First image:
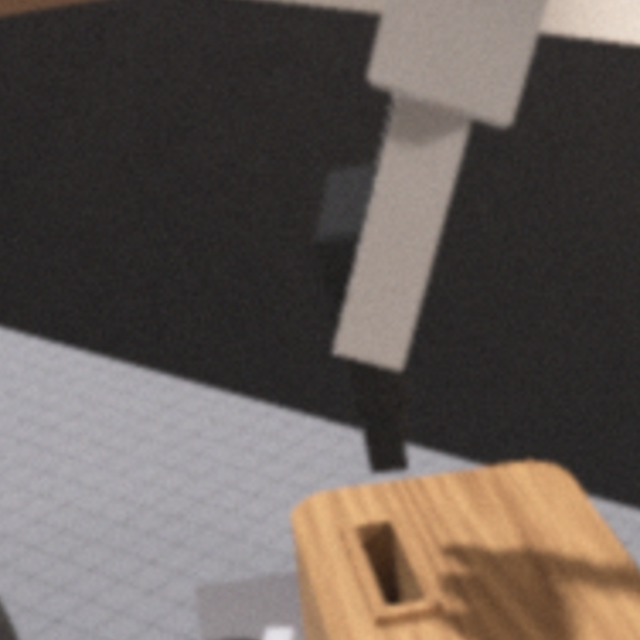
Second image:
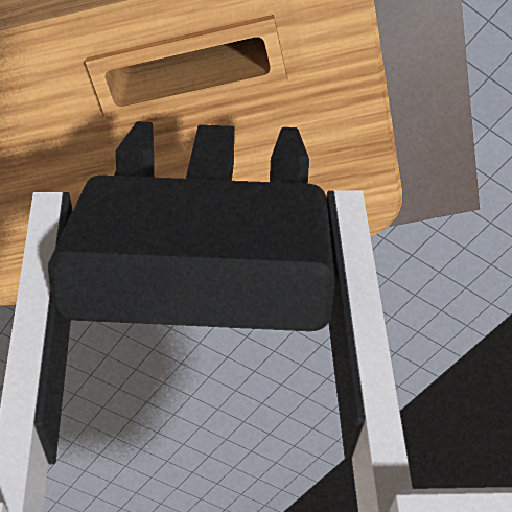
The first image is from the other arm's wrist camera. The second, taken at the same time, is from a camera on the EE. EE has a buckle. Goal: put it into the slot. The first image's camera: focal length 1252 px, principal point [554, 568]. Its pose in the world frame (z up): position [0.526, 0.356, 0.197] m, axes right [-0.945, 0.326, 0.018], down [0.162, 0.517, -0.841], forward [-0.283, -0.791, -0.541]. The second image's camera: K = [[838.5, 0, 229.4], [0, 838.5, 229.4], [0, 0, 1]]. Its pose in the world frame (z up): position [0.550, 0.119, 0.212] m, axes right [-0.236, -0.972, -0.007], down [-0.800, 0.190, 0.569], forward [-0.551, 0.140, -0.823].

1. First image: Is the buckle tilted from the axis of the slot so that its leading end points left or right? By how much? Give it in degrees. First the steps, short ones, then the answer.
Leading end at [391, 435]
30 mm back along its center line: [365, 291]
If it were straight, that would be at [382, 287]
The difference has a component of 17.2 px left
At about 5.54 px/mm, that's 17.2 / 5.54 = 3.1 mm
Its back end leans asin(3.1 / 30) = 6° that way, so its leading end points right
Answer: right, 6°
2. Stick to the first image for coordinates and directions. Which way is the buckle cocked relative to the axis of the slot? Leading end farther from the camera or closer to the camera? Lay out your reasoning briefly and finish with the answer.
If it were straight, the buckle would be seen about 63° from end-on
It's seen about 61° from end-on
Its back end leans 63 - 61 = 2° closer to the camera, so its leading end points farther from the camera
Answer: farther
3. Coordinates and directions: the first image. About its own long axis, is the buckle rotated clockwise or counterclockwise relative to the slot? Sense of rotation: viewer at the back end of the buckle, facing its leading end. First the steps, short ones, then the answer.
Across its leading end, its midline runs from [373, 437] to [409, 433]
Matched to the slot, that would run from [373, 439] to [408, 431]
So it's rolled about 15° clockwise
Answer: clockwise
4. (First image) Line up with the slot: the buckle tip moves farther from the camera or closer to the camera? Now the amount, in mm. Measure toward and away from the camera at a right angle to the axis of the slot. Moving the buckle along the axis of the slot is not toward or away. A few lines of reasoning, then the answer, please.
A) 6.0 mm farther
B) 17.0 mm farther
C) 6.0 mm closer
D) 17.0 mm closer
The first image: leading end at [391, 435], slot at [388, 561]
The second image: leading end at [216, 143], slot at [187, 72]
Let g be the gap along the axis, d the offset away from the first image's camera, and s the offset to the right in the first image
s ≈ 2.1 mm
In the first image it looks 24.5 mm out along the axis: 0.85 g + 0.53 d = 24.5
In the second image it looks 6.3 mm across the axis (right is positive): 0.98 d + 0.18 s = 6.3
Solving: g = 25.1 mm, d = 6.0 mm
Answer: C
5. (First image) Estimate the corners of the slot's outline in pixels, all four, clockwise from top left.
[352, 525], [390, 519], [427, 600], [386, 607]
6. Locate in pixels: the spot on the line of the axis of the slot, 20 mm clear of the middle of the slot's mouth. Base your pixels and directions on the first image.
[382, 474]
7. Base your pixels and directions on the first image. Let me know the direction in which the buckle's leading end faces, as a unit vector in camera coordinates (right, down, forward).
[0.08, 0.81, 0.59]
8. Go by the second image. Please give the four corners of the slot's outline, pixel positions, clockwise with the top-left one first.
[102, 71], [263, 35], [271, 73], [115, 108]
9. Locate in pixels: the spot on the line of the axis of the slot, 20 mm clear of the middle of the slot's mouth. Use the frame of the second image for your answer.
[181, 120]
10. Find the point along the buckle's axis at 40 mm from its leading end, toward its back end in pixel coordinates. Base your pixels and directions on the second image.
[195, 264]
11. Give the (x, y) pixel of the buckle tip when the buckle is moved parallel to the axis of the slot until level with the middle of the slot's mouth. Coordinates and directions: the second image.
[218, 81]
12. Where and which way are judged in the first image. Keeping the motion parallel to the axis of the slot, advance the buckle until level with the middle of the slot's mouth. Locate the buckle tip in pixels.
[397, 545]
